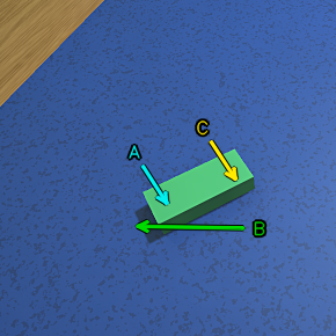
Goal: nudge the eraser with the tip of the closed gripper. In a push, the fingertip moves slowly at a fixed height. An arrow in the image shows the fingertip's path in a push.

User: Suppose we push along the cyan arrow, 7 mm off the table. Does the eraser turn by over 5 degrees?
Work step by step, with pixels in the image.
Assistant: The push goes from (143, 166) to (166, 202).
In the image, it goes mostly down.
The center of mass is at (200, 190).
The push's line passes left of the center of mass.
Pushing down, left of the center of mass, turns it counterclockwise.
Answer: Yes
